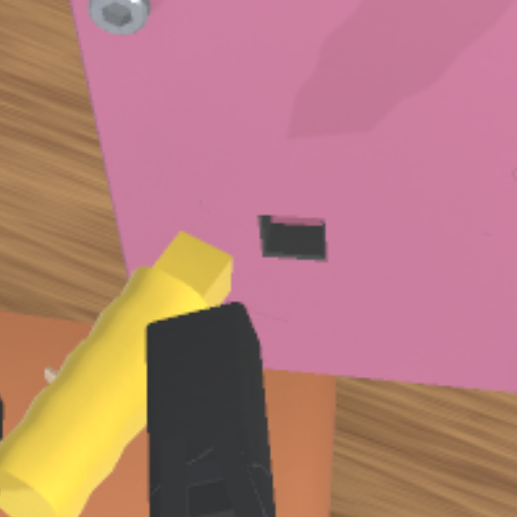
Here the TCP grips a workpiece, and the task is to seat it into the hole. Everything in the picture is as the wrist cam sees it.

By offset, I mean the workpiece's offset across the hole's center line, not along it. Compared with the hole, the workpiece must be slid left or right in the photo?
Right
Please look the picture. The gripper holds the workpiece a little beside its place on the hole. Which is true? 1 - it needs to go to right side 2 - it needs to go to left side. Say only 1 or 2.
1
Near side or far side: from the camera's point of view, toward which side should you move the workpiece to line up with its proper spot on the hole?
Far side
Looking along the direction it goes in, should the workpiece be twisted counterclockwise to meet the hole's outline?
Yes.
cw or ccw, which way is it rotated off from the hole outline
cw
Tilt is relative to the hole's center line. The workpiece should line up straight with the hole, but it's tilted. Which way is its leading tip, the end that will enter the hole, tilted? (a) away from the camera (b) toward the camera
b
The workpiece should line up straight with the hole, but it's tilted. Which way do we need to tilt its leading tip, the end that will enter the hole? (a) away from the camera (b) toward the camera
a
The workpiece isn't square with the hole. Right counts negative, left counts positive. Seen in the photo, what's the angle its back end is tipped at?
21°
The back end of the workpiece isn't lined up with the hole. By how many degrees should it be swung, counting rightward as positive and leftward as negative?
+21°
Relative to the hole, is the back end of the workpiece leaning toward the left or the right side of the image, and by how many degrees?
Toward the left side, 21 degrees
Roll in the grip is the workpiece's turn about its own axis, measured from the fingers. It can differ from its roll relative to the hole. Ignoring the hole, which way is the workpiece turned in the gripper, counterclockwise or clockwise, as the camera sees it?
It's turned clockwise in the gripper.
